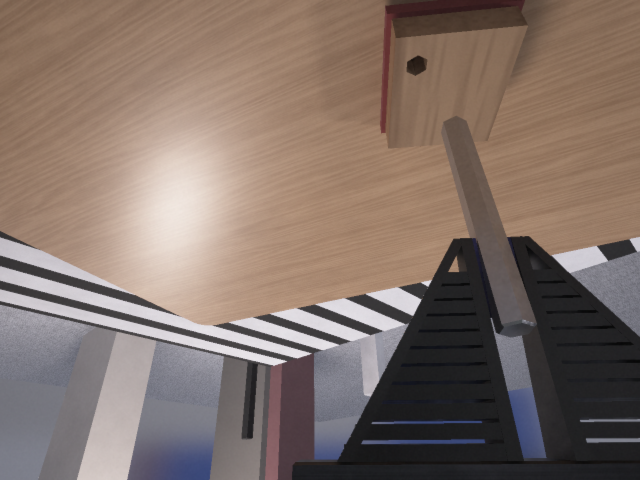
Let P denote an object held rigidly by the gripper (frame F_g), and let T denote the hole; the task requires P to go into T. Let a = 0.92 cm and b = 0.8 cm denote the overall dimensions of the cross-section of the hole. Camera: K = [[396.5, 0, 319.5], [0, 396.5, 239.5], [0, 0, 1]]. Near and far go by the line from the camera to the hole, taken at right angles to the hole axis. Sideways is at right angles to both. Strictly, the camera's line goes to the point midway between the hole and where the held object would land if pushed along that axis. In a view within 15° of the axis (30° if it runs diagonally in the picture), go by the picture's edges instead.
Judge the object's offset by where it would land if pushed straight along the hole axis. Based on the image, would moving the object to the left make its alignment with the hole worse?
No

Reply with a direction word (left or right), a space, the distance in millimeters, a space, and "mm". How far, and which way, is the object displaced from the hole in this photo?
right 7 mm

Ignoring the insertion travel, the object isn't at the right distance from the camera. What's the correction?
Move it farther from the camera.

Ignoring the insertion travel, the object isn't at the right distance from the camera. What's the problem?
It's too close to the camera.

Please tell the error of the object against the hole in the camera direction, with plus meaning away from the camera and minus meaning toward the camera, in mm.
-4 mm

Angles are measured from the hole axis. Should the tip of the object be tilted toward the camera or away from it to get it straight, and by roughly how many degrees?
Toward the camera, 6°

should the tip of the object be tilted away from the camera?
no
